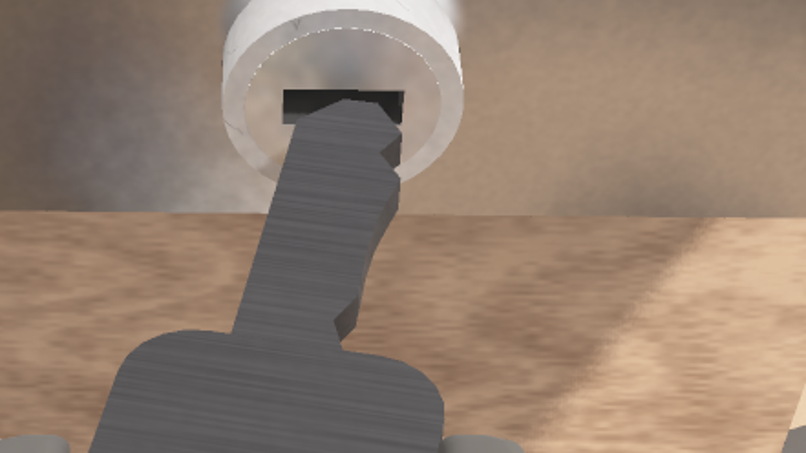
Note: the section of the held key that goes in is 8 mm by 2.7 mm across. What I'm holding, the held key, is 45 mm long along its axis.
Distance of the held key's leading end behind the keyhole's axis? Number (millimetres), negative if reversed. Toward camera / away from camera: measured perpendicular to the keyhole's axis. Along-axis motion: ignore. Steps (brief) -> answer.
Tip at [359, 116], keyhole at [342, 107]
Gap along the axis ≈ 1.6 mm
Pushed straight in, it lands at [359, 101]
Its miss has a component of 4.4 px toward the viewer
Scale that way ≈ 10.91 px/mm
Offset = 4.4 / 10.91 = 0.4 mm
Answer: -0.4
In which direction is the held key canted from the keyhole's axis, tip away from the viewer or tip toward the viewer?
away
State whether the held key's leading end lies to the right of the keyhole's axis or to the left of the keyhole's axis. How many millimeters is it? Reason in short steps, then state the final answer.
Tip at [359, 116], keyhole at [342, 107]
Gap along the axis ≈ 1.6 mm
Pushed straight in, it lands at [359, 101]
Its miss has a component of 16.6 px to the right
Scale that way ≈ 14.11 px/mm
Offset = 16.6 / 14.11 = 1.2 mm
Answer: 1.2 mm right
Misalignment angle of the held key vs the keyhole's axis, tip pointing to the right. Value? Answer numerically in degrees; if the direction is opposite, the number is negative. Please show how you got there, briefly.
Tip at [359, 116]
30 mm back along its center line: [278, 418]
If it were straight, that would be at [378, 444]
The difference has a component of 98.4 px to the left
At about 16.78 px/mm, that's 98.4 / 16.78 = 5.9 mm
Its rear end leans asin(5.9 / 30) = 11° that way, so its tip points to the right
Answer: +11
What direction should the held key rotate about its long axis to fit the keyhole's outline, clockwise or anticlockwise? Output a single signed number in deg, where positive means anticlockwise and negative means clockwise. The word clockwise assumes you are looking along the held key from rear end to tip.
-1
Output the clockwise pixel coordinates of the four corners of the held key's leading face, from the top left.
[343, 99], [377, 103], [375, 134], [342, 129]
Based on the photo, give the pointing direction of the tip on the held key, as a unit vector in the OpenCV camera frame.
[0.20, -0.70, 0.68]
